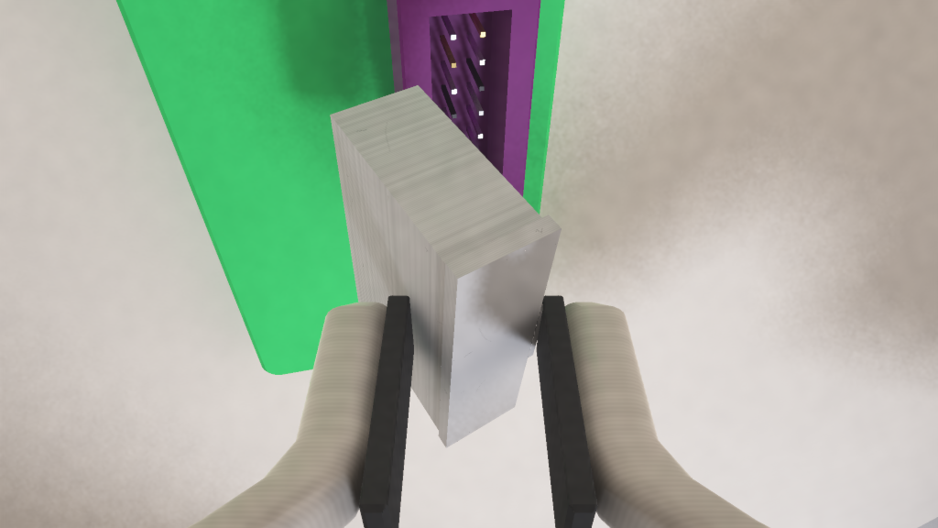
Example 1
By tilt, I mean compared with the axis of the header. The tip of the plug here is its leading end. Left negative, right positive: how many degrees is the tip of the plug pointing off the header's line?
-19°
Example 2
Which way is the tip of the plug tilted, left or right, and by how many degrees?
Left, 19 degrees
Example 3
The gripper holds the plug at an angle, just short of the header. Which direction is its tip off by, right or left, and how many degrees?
Left, 19 degrees
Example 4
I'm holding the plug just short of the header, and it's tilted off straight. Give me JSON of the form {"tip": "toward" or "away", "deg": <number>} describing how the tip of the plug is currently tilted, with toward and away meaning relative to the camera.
{"tip": "toward", "deg": 11}
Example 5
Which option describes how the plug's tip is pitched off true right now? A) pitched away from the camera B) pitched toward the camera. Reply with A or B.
B
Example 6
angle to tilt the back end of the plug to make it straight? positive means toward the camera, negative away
+11°
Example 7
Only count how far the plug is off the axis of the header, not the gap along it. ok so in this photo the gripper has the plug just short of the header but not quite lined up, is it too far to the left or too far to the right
too far to the left
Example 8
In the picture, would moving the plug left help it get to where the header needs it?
No
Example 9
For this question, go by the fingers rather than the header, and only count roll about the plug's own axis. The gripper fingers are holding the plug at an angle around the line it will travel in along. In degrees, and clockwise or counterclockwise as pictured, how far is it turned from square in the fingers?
4 degrees, clockwise
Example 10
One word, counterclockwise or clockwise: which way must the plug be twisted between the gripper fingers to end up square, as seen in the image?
counterclockwise
